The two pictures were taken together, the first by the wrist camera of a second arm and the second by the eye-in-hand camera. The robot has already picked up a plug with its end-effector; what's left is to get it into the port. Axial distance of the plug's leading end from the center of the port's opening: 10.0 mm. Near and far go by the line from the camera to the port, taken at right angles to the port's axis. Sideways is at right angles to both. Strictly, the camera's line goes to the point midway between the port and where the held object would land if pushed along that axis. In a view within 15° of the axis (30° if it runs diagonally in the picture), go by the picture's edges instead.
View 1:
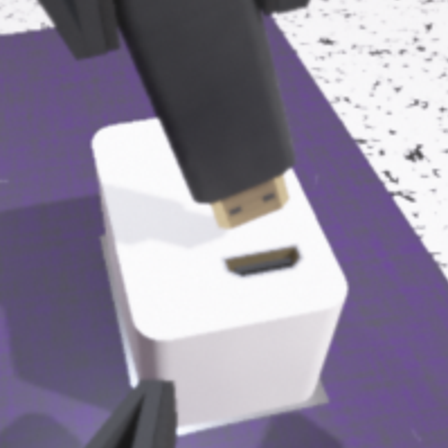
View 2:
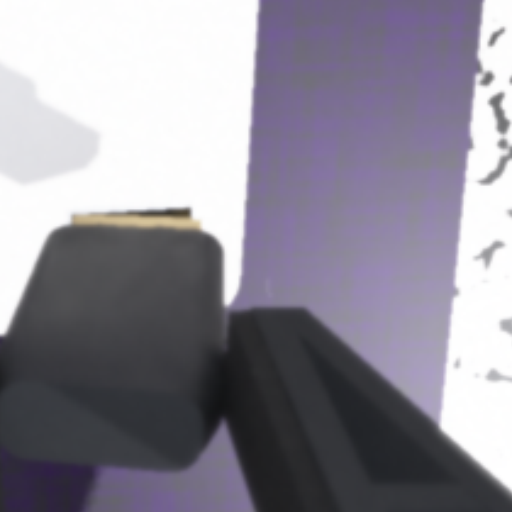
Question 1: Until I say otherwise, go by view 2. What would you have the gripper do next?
Swing the plug's rear end 12.1° right and 13.6° away from the camera, pivoting on its tip. Shift the plug 4.1 mm away from the camera. Then push it straight in.
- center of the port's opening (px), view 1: (263,262)
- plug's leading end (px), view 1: (254,213)
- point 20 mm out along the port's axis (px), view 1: (275,184)
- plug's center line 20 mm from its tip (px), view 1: (225,125)
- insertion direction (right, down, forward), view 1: [0.02, 0.57, 0.82]
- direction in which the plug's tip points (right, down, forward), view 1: [0.33, 0.56, 0.76]
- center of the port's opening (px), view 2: (131,229)
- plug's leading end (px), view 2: (137,234)
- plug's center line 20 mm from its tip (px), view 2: (124,295)
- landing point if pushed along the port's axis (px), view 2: (117,201)
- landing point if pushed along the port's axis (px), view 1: (249,249)
